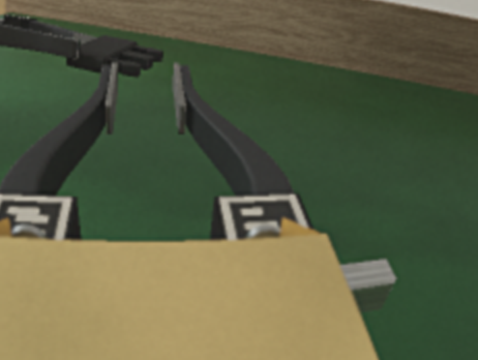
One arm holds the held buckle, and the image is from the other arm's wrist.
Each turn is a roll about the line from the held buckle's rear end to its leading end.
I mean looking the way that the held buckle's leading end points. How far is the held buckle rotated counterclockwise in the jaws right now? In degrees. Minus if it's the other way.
-13
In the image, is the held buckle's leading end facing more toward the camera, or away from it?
Toward
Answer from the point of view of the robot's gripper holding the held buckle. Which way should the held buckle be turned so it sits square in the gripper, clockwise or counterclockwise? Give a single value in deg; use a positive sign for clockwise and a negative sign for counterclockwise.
-13
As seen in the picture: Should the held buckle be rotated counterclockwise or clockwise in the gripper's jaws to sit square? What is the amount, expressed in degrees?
13° clockwise
